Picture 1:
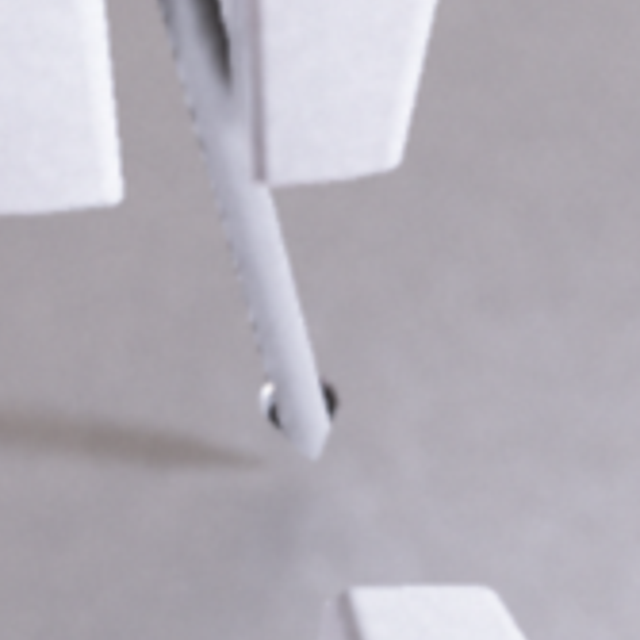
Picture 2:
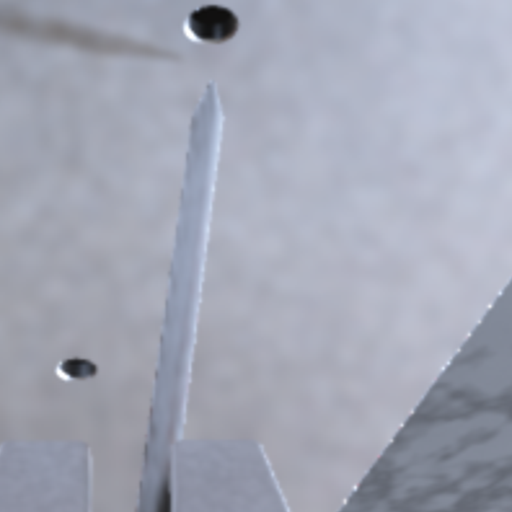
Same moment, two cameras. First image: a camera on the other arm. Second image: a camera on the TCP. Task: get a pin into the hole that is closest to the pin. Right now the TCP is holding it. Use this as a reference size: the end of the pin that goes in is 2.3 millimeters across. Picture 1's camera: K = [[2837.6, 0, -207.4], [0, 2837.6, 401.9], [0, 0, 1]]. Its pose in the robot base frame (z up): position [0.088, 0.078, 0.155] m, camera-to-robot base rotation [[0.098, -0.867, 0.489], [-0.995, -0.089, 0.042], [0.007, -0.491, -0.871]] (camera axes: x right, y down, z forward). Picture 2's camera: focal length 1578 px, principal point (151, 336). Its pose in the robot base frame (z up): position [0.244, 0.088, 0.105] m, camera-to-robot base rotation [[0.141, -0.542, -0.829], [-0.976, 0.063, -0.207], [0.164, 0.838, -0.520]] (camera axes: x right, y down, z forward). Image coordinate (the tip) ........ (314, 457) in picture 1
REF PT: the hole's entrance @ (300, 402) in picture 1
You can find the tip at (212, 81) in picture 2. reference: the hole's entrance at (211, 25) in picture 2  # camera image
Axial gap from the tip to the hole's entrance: 1.6 mm
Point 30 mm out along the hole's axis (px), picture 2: (226, 373)

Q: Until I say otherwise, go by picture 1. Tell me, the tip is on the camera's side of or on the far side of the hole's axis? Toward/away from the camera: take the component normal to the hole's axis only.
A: Camera's side

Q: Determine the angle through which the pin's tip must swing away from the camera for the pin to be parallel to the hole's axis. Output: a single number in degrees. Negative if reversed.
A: -3

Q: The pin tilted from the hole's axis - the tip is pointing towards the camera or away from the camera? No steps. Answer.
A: Away
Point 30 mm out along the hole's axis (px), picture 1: (300, 42)
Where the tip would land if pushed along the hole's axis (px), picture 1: (313, 472)
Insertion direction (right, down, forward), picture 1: [0.15, 0.51, 0.84]
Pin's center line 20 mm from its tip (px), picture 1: (258, 256)

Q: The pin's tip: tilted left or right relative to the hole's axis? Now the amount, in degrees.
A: Right, 7°

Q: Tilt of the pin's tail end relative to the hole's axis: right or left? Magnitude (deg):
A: Left, 7°
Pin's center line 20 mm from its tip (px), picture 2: (182, 305)
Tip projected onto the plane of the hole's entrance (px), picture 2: (211, 65)

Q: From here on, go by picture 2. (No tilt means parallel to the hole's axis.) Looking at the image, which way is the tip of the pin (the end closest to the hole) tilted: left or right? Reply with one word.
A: right

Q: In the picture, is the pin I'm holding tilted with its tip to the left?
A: No
